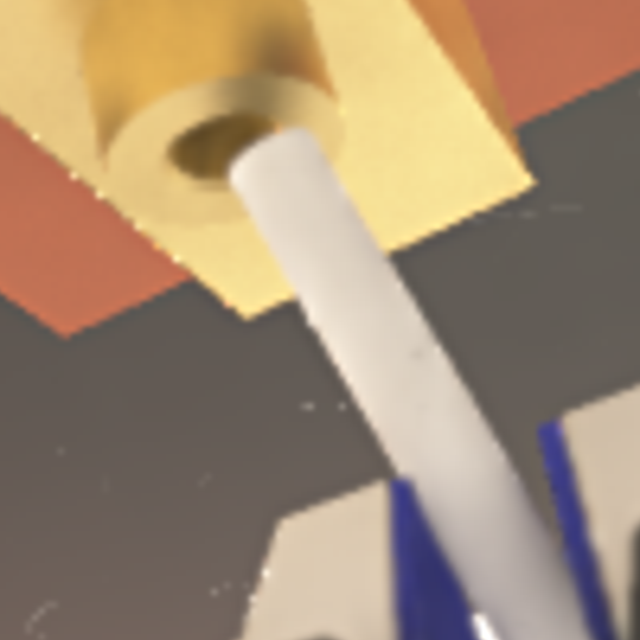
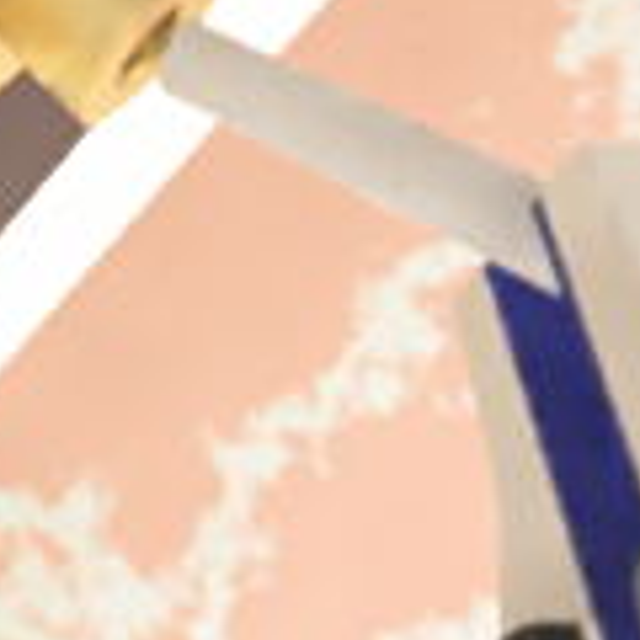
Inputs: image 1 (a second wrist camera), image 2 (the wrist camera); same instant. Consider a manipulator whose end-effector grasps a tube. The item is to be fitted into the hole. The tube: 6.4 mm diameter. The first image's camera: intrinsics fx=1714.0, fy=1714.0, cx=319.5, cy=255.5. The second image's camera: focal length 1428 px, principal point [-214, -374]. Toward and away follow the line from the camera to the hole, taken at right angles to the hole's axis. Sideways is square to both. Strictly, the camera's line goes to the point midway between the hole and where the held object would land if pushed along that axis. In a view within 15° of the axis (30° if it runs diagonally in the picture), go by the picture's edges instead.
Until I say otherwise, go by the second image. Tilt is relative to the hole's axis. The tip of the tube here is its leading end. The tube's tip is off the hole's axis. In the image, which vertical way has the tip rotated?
Down
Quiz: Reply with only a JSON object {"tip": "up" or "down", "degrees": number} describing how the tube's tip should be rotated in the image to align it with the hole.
{"tip": "up", "degrees": 17}
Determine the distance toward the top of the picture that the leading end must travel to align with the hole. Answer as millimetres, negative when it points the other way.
-0.6
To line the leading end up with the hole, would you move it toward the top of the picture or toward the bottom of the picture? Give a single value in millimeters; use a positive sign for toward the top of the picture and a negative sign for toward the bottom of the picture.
-0.6
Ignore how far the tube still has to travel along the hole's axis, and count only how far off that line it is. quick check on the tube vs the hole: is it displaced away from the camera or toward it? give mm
toward the camera, 3.4 mm
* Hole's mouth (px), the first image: [226, 154]
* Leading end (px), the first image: [272, 157]
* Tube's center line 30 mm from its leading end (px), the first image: [495, 538]
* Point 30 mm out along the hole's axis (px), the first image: [330, 542]
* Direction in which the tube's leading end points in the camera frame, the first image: [-0.47, -0.81, 0.34]
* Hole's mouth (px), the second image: [155, 44]
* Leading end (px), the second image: [176, 54]
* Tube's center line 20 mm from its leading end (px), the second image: [441, 183]
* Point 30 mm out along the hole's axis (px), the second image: [490, 349]
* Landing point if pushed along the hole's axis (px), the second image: [151, 32]
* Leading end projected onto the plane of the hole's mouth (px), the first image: [263, 128]
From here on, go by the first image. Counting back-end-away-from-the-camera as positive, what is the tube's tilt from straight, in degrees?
11 degrees
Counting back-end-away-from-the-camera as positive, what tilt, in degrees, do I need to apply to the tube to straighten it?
-11 degrees
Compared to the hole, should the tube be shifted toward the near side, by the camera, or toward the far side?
Toward the far side, 1.7 mm.
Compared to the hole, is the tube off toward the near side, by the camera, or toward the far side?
Toward the near side, 1.7 mm.
